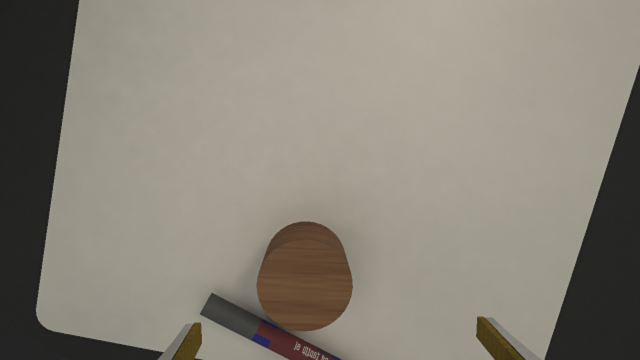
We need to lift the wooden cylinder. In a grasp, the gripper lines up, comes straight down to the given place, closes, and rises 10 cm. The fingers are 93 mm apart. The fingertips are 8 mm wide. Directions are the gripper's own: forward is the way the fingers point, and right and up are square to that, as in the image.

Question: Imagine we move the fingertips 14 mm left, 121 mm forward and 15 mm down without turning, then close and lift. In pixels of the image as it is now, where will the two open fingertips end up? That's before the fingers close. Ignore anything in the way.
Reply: (232, 257) and (374, 254)

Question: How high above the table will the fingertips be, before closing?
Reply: 21 mm

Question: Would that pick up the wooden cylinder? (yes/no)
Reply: yes
